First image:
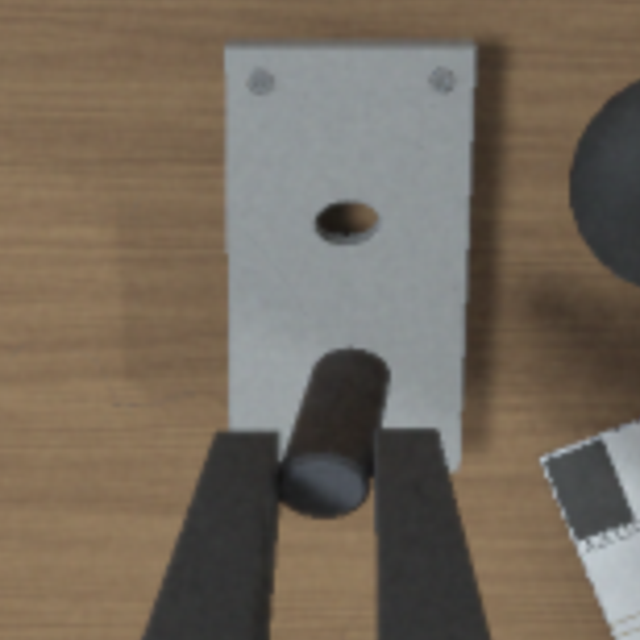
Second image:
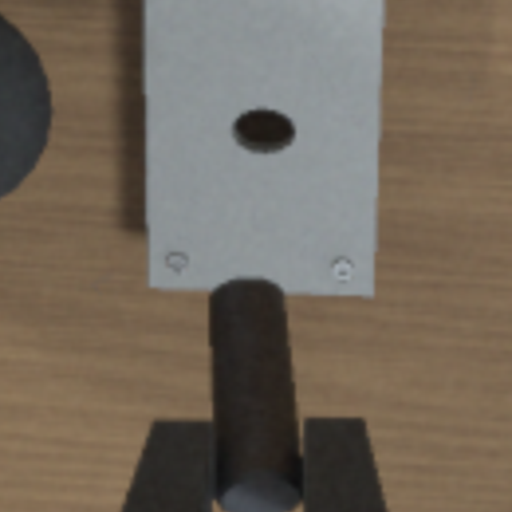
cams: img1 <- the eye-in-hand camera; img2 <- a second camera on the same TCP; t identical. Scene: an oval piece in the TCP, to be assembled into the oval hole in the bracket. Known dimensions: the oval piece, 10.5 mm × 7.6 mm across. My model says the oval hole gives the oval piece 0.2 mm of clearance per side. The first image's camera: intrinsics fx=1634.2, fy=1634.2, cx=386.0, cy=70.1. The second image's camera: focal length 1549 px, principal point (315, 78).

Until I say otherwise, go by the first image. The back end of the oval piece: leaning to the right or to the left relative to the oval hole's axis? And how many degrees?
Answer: left, 6 degrees

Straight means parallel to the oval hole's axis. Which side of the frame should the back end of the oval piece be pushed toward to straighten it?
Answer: Right

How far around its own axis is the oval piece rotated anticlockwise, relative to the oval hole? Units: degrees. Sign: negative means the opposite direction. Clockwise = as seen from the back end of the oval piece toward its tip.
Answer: 1

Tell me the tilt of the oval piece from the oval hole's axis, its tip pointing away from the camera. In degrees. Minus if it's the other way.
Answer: 11

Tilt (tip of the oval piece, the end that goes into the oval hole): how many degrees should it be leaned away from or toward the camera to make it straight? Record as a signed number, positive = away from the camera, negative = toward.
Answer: -11°

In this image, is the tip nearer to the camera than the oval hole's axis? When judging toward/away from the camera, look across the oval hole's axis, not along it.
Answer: yes
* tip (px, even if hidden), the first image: (351, 374)
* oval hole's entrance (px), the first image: (347, 224)
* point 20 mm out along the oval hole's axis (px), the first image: (353, 276)
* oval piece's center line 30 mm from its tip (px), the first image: (329, 458)
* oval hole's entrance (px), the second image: (262, 131)
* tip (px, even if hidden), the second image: (246, 296)
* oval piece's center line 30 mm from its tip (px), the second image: (257, 447)
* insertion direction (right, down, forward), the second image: [0.05, -0.31, 0.95]
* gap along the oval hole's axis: 56.4 mm
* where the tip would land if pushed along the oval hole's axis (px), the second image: (275, 149)
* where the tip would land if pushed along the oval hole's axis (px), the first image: (334, 206)
